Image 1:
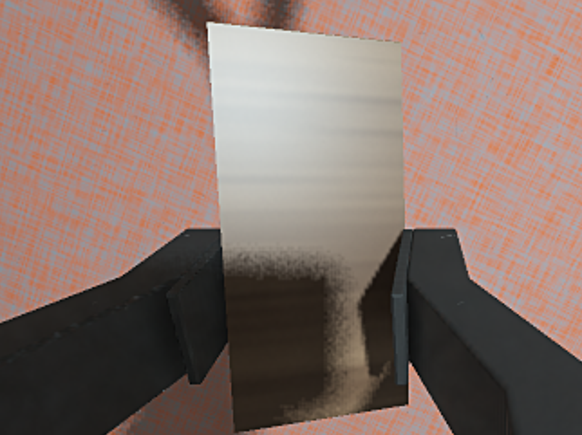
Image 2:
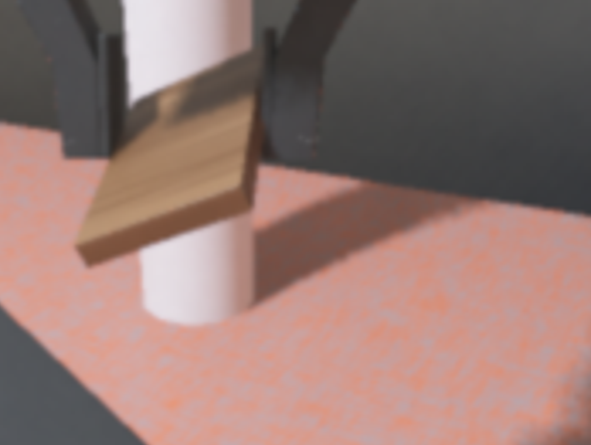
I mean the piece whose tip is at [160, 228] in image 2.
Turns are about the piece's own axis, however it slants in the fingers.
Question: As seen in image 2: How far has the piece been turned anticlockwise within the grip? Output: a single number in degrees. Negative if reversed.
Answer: 22

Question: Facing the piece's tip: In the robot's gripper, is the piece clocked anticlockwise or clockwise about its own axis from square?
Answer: Anticlockwise
